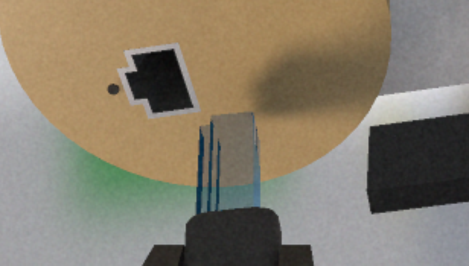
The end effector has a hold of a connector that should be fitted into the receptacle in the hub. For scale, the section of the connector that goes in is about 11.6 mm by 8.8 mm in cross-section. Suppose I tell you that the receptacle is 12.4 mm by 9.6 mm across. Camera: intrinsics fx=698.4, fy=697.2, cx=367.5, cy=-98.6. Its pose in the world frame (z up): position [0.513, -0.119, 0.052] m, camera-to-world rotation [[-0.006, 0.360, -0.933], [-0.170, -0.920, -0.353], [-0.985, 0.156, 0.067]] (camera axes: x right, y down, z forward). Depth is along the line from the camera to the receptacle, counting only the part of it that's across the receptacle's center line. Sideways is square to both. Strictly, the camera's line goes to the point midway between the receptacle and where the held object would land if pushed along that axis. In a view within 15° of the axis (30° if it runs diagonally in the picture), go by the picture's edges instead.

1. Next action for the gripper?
Swing the connector's back end 14.6° left and 22.0° towards the camera, pivoting on its leading end. Twist it 9.8° counterclockwise, as seen from its back end. Shift the connector 13.9 mm left. Then push it straight in.

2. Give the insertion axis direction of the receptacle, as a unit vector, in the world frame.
[-1.00, 0.04, 0.00]

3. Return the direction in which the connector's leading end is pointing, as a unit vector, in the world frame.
[-0.88, 0.47, 0.04]

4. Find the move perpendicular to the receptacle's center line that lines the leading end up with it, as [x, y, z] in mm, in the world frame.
[0.2, 6.7, 12.2]

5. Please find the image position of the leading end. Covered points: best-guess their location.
x=236, y=128

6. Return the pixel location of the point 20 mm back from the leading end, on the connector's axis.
x=234, y=259

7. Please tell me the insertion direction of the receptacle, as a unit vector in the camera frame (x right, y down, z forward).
[0.00, -0.39, 0.92]

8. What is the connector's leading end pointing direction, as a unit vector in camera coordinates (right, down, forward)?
[-0.11, -0.74, 0.66]

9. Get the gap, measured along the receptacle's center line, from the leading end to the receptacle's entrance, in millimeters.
6.2 mm

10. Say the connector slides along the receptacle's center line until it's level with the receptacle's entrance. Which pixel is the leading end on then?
x=242, y=103

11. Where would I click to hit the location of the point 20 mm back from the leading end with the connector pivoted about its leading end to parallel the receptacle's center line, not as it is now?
x=211, y=228

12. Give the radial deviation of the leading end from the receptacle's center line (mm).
13.9 mm
